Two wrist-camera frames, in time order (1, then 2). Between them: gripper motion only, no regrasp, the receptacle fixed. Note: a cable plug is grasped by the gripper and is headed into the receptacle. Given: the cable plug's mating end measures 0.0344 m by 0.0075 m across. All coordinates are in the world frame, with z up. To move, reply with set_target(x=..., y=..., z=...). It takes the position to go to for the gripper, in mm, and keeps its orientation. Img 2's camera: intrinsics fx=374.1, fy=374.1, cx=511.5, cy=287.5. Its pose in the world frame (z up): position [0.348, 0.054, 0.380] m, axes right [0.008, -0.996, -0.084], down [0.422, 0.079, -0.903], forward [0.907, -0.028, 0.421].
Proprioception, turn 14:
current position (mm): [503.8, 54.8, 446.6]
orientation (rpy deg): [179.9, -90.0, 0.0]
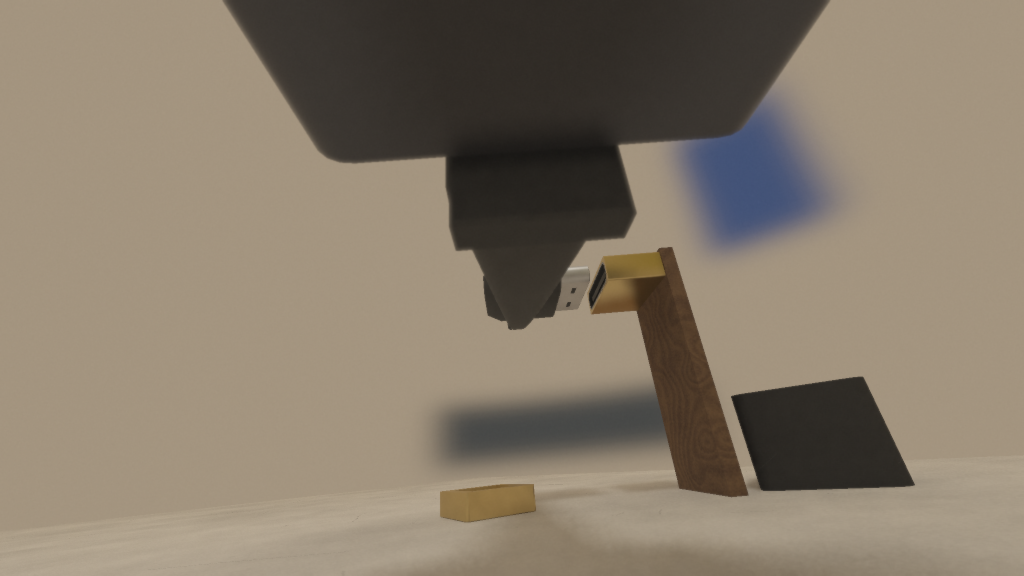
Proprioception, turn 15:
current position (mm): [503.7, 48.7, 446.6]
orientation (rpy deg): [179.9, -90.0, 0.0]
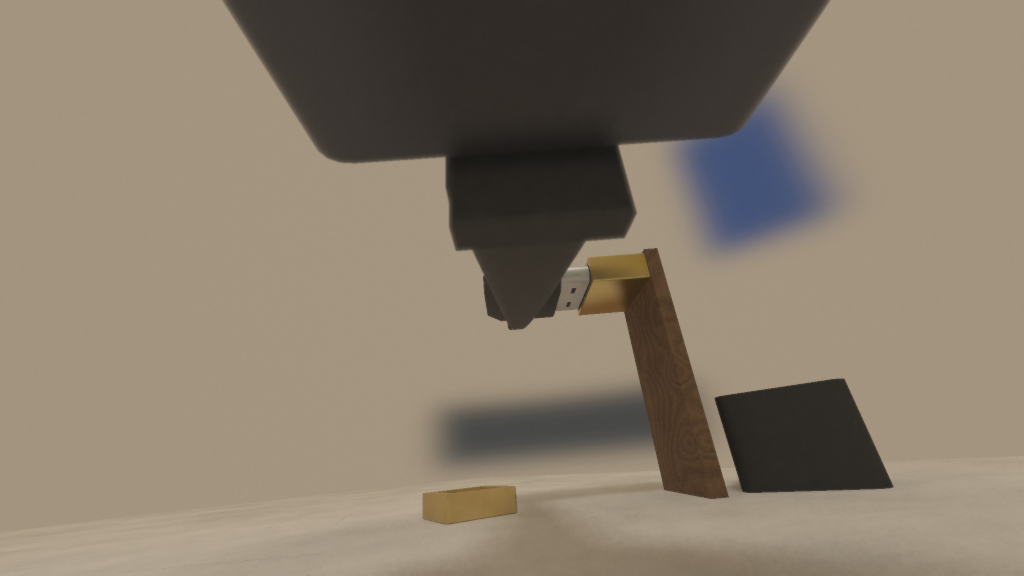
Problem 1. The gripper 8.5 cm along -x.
set_target(x=418.7, y=48.7, z=446.6)
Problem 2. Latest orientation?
[179.9, -90.0, 0.0]
